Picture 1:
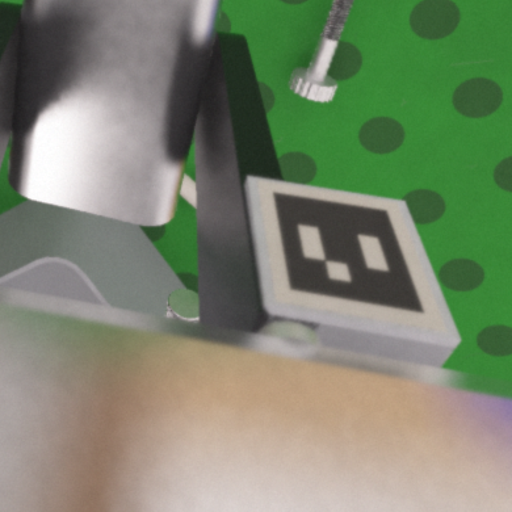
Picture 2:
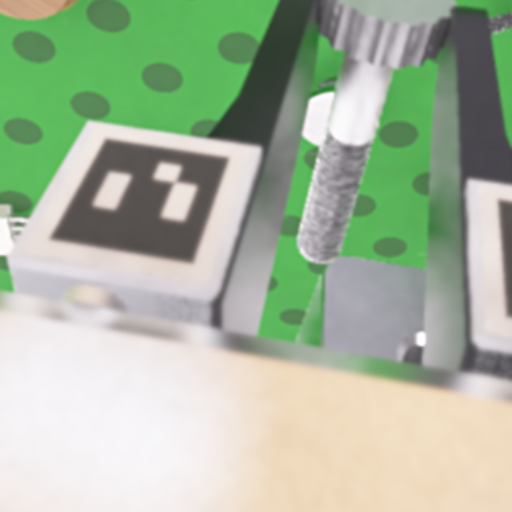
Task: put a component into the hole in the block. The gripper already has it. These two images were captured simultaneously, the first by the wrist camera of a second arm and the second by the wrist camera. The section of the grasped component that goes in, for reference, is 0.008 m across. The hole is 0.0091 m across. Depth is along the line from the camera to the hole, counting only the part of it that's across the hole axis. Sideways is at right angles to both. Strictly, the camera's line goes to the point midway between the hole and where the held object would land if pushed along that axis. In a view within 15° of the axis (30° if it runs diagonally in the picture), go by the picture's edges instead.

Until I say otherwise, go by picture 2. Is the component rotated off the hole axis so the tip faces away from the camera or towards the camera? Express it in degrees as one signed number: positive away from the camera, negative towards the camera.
-1
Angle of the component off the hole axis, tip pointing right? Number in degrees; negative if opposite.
4
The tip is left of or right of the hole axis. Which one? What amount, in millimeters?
left, 26.4 mm
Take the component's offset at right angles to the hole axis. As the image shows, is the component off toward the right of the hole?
No
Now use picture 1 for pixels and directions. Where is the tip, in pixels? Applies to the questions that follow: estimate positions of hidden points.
(187,303)
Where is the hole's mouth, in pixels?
(65,171)
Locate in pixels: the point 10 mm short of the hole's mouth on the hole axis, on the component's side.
(60,213)
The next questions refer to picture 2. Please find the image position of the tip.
(318,245)
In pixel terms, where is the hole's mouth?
(426,362)
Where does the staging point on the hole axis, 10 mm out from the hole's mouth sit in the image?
(443,334)
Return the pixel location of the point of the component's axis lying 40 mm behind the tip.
(367,66)
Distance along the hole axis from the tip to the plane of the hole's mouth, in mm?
26.6 mm
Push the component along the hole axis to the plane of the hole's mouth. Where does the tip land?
(287,330)
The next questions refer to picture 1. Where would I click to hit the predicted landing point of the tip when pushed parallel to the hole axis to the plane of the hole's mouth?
(213,198)
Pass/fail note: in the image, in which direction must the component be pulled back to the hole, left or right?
Left
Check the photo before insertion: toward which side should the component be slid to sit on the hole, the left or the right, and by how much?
The left, 28.0 mm
